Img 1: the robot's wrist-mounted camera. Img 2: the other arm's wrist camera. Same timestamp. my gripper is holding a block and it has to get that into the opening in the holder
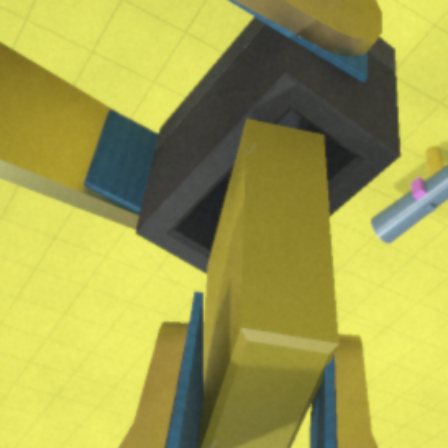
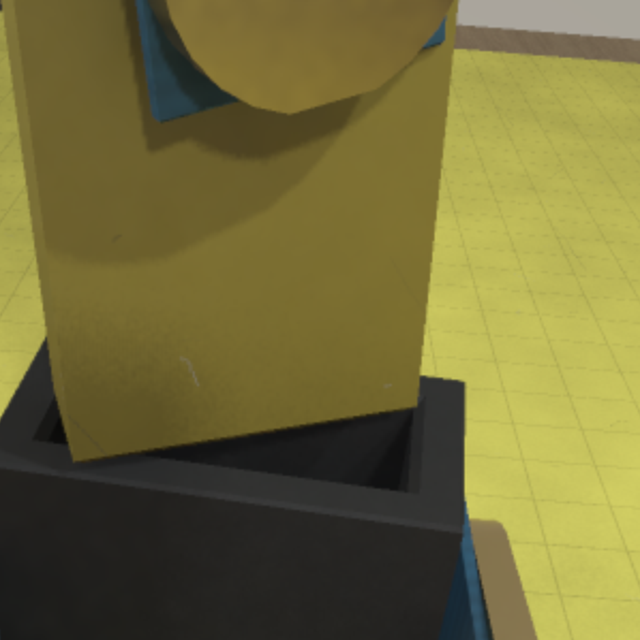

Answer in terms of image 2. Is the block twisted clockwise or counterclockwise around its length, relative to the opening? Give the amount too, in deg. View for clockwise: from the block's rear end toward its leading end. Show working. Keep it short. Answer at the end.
Across its leading end, its midline runs from [75, 430] to [382, 382]
Matched to the opening, that would run from [79, 393] to [393, 418]
So it's rolled about 24° counterclockwise
=> 24° counterclockwise
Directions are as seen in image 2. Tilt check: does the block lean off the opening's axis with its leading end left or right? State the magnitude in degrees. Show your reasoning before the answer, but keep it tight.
Leading end at [233, 406]
20 mm back along its center line: [230, 207]
If it were straight, that would be at [244, 212]
The difference has a component of 14.9 px left
At about 11.88 px/mm, that's 14.9 / 11.88 = 1.3 mm
Its rear end leans asin(1.3 / 20) = 4° that way, so its leading end points right
=> 4° right
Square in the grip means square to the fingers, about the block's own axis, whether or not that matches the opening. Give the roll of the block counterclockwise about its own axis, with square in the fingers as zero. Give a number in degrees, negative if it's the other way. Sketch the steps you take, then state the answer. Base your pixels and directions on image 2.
Across its leading end, its midline runs from [75, 430] to [382, 382]
Square in the fingers, that would run from [82, 447] to [369, 368]
So it's rolled about 11° clockwise
=> -11
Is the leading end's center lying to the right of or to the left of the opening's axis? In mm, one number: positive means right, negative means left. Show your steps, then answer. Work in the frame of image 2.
Leading end at [233, 406], opening at [237, 417]
Gap along the axis ≈ 1.2 mm
Pushed straight in, it lands at [233, 416]
Its miss has a component of 4.5 px left
Scale that way ≈ 10.39 px/mm
Offset = 4.5 / 10.39 = 0.4 mm
=> -0.4
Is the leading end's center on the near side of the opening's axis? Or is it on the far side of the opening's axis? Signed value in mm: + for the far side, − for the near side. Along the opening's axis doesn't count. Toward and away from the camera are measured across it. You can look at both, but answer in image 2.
+0.1
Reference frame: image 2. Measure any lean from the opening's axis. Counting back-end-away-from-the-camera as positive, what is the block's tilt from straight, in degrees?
2 degrees
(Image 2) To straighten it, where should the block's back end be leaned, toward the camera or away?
It should be leaned toward the camera.
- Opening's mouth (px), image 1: [260, 198]
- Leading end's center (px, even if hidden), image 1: [261, 201]
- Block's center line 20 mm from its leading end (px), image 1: [260, 284]
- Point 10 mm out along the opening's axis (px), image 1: [255, 239]
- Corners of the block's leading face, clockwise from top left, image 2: [66, 401], [364, 356], [402, 411], [83, 462]
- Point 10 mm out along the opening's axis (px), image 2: [242, 327]
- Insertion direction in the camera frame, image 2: [-0.06, 0.76, 0.65]
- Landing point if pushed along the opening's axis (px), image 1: [261, 197]
